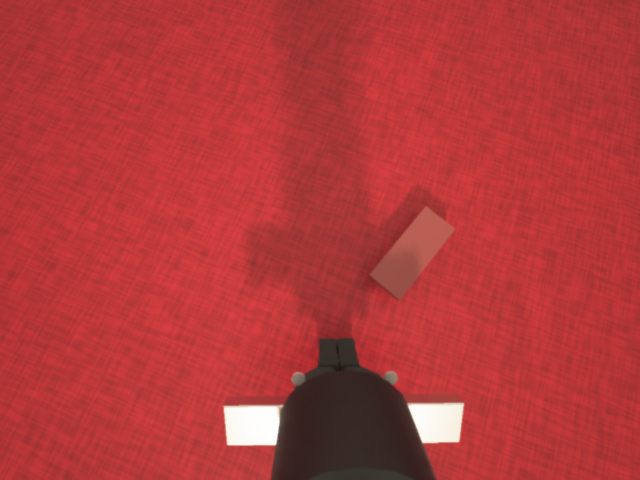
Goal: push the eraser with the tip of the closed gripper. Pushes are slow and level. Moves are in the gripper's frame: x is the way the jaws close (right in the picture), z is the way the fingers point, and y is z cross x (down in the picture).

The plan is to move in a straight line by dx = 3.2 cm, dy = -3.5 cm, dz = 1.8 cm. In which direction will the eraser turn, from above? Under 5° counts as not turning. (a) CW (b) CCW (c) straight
c

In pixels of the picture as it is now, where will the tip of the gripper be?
(392, 277)

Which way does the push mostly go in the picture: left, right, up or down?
up

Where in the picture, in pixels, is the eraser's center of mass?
(410, 253)

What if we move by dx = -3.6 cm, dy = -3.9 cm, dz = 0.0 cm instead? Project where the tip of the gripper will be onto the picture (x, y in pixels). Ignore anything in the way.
(264, 283)

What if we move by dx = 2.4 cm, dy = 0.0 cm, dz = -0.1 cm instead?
(382, 352)

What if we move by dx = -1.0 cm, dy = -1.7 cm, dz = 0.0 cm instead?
(317, 323)

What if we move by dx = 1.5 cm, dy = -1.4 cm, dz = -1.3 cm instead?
(370, 341)

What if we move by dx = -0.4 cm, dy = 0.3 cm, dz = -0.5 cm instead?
(328, 362)
